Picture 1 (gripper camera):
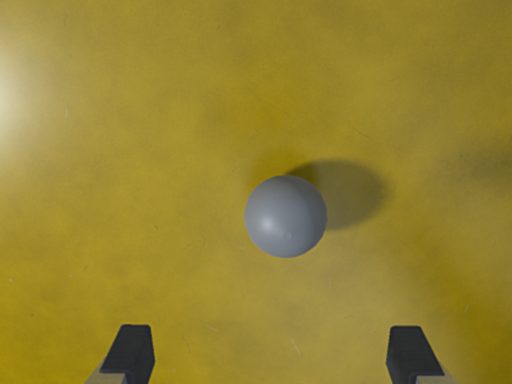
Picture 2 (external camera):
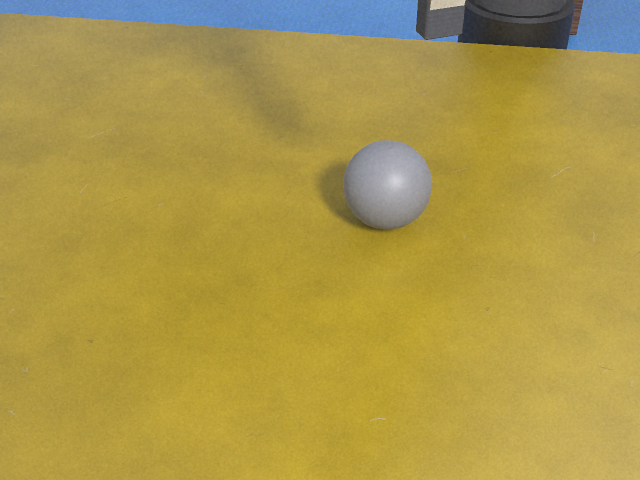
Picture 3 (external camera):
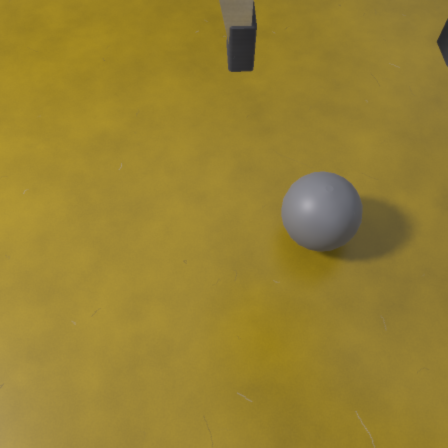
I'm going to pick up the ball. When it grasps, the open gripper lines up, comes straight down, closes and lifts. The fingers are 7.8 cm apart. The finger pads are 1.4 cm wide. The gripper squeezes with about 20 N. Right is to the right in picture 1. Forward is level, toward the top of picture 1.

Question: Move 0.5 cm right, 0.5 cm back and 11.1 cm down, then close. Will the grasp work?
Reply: Yes

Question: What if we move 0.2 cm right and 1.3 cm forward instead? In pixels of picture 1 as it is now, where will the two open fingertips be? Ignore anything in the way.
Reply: (156, 311) and (399, 312)
